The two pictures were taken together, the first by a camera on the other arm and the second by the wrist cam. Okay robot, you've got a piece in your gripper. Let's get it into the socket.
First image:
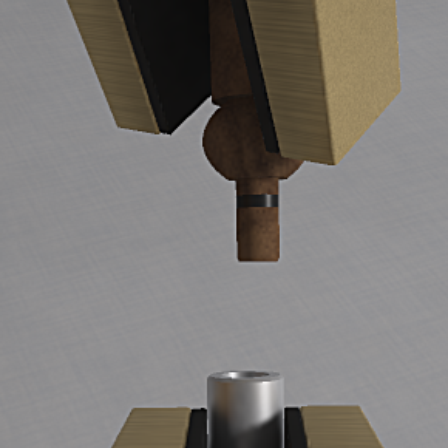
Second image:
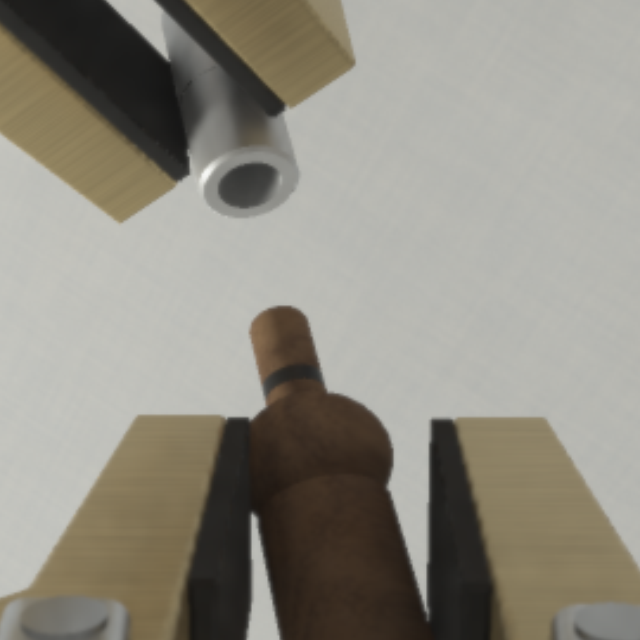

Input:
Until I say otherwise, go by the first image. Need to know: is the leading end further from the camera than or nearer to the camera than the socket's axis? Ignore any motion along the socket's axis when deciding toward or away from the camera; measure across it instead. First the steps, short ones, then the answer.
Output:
The first image: leading end at [258, 261], socket at [244, 374]
The second image: leading end at [277, 322], socket at [249, 185]
Let g be the gap along the axis, d the offset away from the first image's camera, and s the offset to the right in the first image
s ≈ 1.9 mm
In the first image it looks 14.1 mm out along the axis: 0.99 g + 0.12 d = 14.1
In the second image it looks 12.3 mm out along the axis: 0.74 g + 0.6 d + 0.3 s = 12.3
Solving: g = 14.0 mm, d = 2.3 mm
Final answer: further
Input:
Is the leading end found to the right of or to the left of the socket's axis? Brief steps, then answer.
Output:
Leading end at [258, 261], socket at [244, 374]
Gap along the axis ≈ 14.0 mm
Pushed straight in, it lands at [259, 372]
Its miss has a component of 14.8 px to the right
Scale that way ≈ 7.96 px/mm
Offset = 14.8 / 7.96 = 1.9 mm
Final answer: right
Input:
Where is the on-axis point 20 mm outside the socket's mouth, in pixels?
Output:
[242, 212]
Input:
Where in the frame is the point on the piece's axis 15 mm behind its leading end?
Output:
[256, 140]
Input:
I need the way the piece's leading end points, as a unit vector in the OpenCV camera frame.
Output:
[0.02, 1.00, 0.10]
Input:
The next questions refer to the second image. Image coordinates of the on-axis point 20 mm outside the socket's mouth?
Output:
[293, 356]
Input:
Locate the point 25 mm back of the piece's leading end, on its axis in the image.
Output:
[339, 569]
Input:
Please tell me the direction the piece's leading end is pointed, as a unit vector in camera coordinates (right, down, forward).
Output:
[-0.19, -0.78, 0.60]
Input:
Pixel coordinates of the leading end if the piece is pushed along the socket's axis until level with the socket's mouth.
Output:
[249, 207]
